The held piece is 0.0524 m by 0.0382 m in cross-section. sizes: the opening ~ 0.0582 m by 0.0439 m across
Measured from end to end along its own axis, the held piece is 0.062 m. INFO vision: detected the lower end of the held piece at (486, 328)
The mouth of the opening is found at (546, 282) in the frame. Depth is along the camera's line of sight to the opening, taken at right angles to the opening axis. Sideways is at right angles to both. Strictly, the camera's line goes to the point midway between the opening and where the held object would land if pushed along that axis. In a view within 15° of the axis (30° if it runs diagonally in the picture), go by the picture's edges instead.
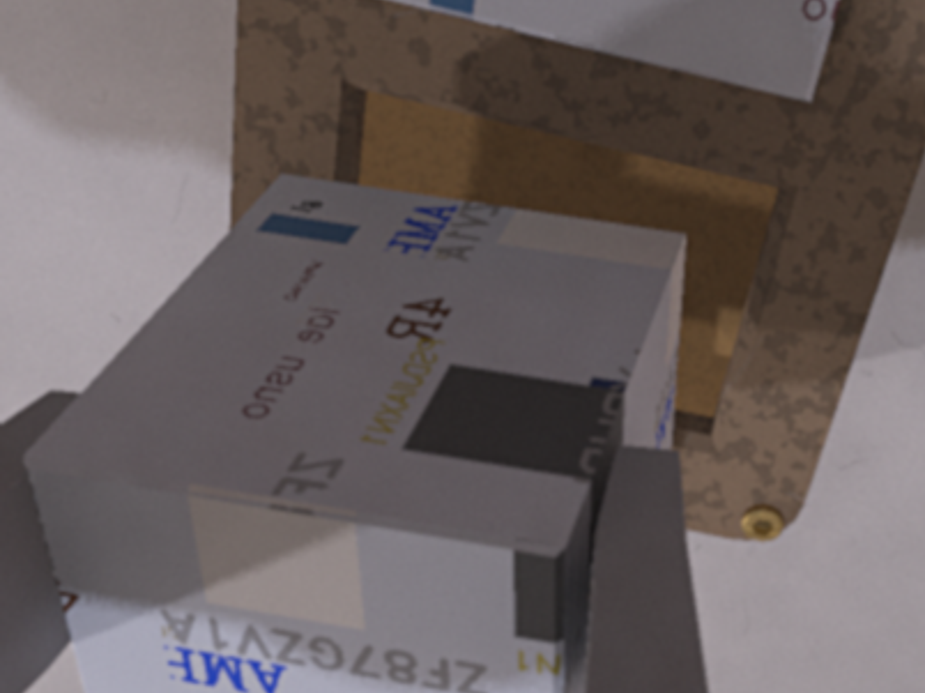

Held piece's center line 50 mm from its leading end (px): (349, 574)
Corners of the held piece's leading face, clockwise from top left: (290, 177), (680, 235), (665, 465), (315, 408)
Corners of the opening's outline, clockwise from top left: (355, 94), (781, 195), (710, 444), (332, 361)
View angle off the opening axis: 32 degrees
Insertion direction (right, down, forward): [0.05, -0.59, 0.81]
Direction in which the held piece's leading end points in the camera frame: [0.15, -0.57, 0.80]
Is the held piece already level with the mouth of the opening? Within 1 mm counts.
No
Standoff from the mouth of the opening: 15 mm
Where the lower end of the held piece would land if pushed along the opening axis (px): (506, 269)
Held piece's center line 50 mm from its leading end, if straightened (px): (397, 580)
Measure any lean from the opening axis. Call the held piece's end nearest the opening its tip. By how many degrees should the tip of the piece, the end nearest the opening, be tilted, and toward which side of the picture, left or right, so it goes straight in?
6° to the left
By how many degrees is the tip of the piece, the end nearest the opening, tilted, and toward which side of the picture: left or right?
6° to the right
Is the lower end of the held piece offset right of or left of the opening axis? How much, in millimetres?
Left, 6 mm
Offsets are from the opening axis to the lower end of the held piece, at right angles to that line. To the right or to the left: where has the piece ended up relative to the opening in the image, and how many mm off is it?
To the left, 6 mm
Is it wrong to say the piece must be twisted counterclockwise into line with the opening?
Yes
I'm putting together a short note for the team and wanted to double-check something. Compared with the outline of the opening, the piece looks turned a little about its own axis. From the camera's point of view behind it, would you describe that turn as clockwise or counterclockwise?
Counterclockwise
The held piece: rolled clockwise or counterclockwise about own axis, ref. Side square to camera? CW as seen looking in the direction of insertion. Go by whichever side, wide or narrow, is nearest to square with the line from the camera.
Counterclockwise
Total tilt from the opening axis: 6 degrees
